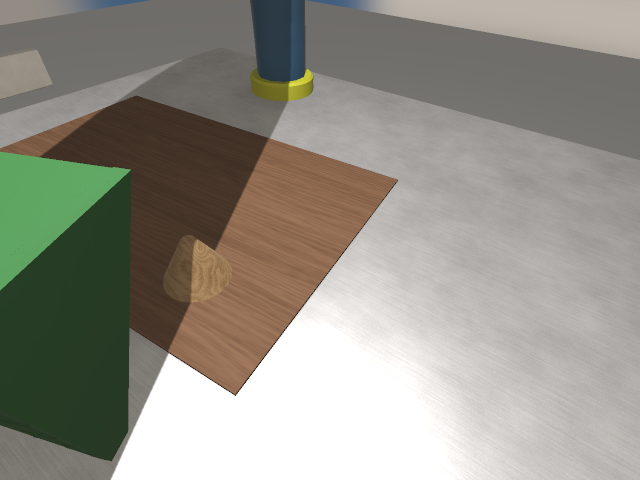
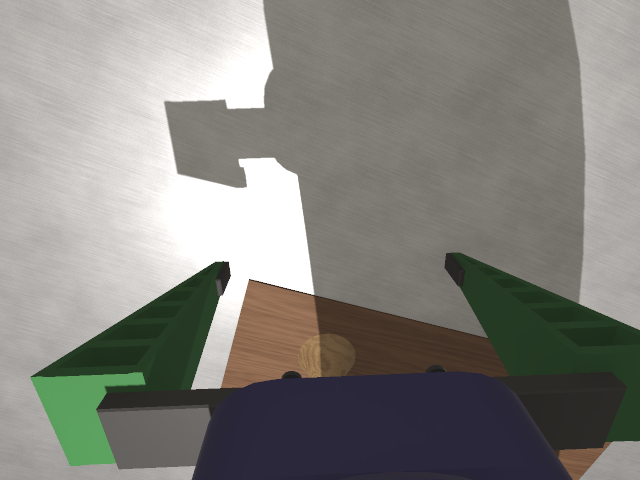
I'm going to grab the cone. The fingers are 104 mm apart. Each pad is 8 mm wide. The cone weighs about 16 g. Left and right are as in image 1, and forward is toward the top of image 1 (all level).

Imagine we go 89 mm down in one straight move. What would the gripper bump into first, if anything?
The table
